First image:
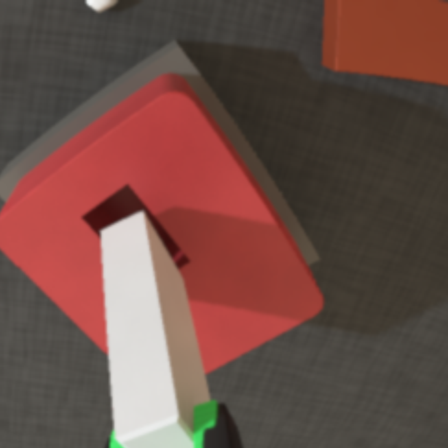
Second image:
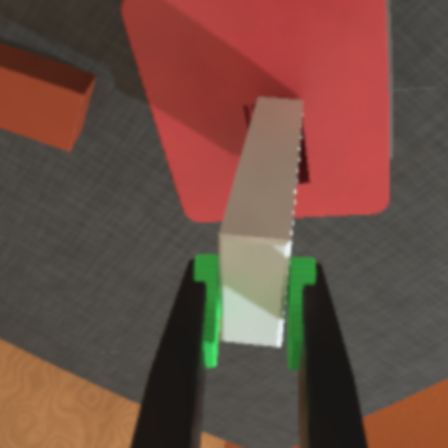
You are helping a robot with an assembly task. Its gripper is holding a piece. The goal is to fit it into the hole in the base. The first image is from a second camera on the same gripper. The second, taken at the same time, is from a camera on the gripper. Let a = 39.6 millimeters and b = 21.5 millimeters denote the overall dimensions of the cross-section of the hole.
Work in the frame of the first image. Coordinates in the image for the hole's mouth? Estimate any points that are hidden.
[137, 239]
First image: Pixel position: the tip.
[143, 253]
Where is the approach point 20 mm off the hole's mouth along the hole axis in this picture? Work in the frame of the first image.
[136, 263]
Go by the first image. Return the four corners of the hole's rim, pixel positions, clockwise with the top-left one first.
[80, 217], [127, 183], [191, 261], [145, 289]
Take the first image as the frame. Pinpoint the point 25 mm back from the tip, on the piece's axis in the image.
[149, 295]
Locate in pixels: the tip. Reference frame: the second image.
[278, 139]
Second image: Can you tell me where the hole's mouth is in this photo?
[278, 145]
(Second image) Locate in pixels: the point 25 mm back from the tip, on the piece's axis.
[273, 169]
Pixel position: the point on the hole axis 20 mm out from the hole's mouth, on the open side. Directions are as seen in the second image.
[275, 177]
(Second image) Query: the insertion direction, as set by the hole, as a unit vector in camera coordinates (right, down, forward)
[0.10, -0.76, 0.65]
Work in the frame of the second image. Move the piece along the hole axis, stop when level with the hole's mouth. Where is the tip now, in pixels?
[278, 135]
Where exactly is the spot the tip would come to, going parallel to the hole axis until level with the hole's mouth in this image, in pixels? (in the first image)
[143, 249]
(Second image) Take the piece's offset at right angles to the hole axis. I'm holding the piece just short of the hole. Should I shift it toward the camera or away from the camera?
I should shift it away from the camera.
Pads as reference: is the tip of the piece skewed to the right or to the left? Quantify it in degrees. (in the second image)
5 degrees right
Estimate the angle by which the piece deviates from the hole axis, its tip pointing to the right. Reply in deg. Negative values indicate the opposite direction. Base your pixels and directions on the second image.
2
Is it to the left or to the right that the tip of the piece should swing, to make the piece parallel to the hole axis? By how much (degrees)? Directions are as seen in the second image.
2 degrees left
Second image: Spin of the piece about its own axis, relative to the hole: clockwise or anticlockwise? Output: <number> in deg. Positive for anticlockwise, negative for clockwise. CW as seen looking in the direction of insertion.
-10
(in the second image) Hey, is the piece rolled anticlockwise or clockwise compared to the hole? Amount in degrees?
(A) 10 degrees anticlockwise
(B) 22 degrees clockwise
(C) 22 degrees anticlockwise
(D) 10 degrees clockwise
D
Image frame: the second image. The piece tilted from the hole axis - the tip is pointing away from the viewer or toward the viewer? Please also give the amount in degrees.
10 degrees away
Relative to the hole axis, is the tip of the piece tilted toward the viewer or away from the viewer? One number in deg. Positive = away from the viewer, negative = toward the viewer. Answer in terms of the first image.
-8
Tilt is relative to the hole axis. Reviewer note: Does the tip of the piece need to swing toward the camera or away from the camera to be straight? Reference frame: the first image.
The tip needs to swing 8° away from the camera.
